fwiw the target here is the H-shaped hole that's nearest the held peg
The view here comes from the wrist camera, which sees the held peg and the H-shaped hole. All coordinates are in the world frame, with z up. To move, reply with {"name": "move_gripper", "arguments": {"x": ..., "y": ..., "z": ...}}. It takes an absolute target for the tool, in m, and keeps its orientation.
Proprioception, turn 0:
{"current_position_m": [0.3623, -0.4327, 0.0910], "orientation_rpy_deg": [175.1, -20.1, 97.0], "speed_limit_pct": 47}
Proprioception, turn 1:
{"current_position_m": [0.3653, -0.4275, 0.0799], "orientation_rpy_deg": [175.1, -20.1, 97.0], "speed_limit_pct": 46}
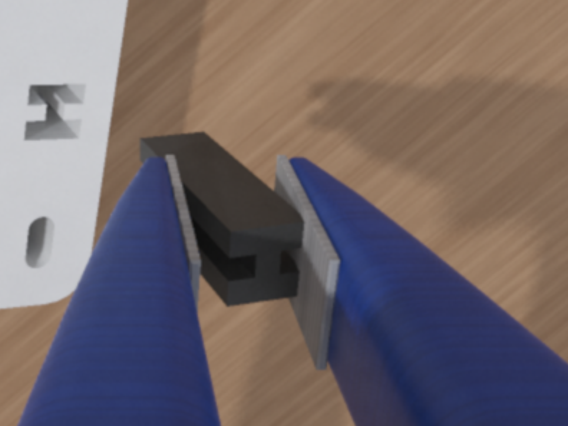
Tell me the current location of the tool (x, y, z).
[0.3653, -0.4275, 0.0799]
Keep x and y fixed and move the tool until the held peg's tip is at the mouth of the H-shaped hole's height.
{"name": "move_gripper", "arguments": {"x": 0.3653, "y": -0.4275, "z": 0.0447}}
